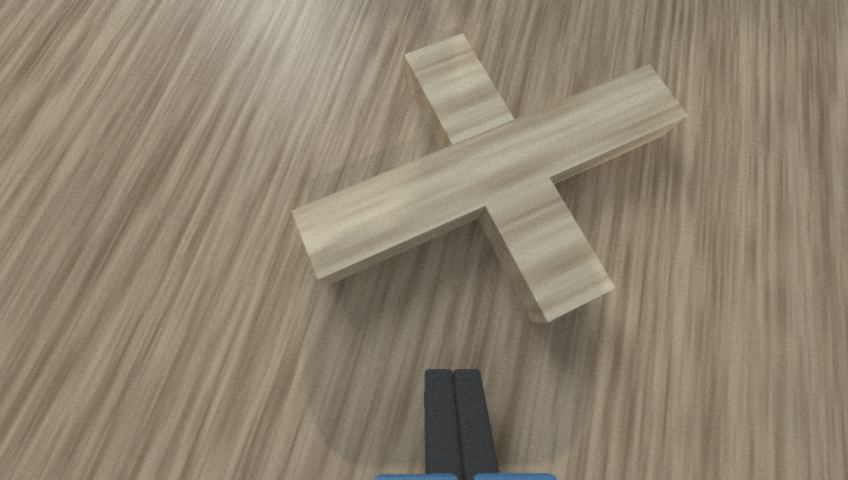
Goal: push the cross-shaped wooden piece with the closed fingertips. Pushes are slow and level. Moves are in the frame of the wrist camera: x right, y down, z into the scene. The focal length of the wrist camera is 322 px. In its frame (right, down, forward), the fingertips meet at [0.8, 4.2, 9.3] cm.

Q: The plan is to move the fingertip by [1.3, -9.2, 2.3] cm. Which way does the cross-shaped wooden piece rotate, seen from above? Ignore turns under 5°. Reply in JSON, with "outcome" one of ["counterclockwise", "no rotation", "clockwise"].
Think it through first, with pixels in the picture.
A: The push goes from [451, 383] to [482, 101].
In the picture, it goes mostly up.
The center of mass is at [495, 170].
The push's line passes left of the center of mass.
Pushing up, left of the center of mass, turns it clockwise.
Answer: {"outcome": "clockwise"}

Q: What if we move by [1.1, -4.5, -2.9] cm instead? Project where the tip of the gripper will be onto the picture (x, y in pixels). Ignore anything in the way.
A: [521, 221]

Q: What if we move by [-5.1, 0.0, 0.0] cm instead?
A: [274, 383]
